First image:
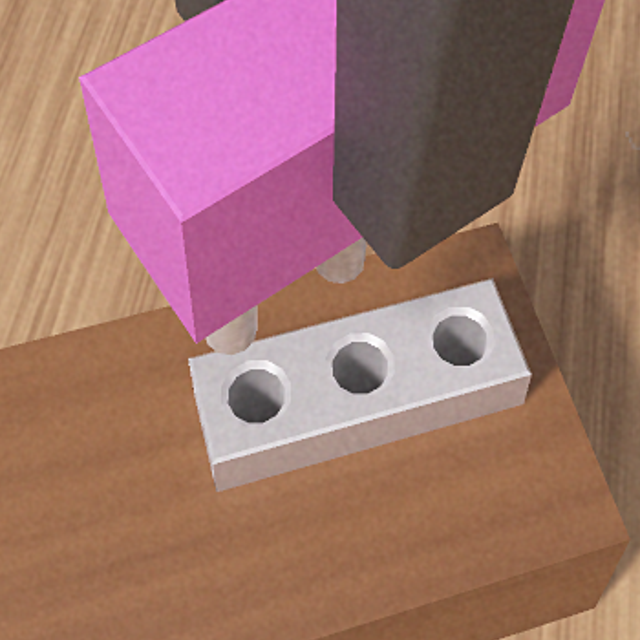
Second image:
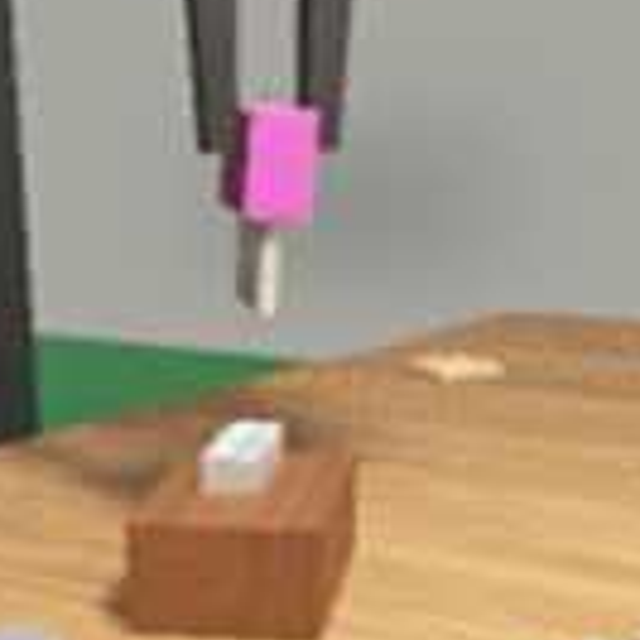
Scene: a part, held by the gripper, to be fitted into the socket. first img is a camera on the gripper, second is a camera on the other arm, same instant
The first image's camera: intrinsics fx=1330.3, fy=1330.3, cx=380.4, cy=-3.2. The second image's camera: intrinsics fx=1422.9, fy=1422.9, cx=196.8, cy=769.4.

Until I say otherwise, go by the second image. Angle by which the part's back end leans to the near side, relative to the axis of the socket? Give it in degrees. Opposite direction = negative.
0
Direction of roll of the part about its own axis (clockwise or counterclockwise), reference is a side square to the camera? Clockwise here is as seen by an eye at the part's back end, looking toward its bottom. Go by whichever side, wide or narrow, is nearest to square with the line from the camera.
counterclockwise
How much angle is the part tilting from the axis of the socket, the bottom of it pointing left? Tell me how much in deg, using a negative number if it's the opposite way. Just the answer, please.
+5
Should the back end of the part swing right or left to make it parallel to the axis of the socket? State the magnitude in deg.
5 degrees left
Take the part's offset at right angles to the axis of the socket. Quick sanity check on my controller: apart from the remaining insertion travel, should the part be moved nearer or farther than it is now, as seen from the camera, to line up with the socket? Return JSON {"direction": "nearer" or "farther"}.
{"direction": "farther"}
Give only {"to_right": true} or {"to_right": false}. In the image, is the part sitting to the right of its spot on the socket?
{"to_right": true}
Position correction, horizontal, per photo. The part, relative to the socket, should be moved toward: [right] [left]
Left
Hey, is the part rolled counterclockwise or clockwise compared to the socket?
counterclockwise
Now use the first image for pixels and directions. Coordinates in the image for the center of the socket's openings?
[360, 364]
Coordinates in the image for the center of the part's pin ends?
[339, 259]
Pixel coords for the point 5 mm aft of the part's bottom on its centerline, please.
[341, 235]
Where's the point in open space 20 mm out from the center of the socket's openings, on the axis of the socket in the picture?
[364, 277]
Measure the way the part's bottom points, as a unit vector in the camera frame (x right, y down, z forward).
[-0.06, 0.59, 0.80]
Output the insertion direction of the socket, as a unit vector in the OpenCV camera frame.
[-0.03, 0.65, 0.76]
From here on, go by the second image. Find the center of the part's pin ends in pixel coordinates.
[253, 304]
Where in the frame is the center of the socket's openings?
[243, 438]
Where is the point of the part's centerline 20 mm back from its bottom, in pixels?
[261, 207]
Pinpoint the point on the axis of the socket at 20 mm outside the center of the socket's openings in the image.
[243, 350]
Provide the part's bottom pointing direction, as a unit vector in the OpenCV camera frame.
[-0.06, 0.90, 0.43]
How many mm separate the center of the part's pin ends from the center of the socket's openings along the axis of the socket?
30.4 mm
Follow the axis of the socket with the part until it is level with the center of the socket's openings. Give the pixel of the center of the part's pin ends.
[254, 442]
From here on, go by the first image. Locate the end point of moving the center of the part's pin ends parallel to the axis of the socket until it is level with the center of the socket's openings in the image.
[336, 397]
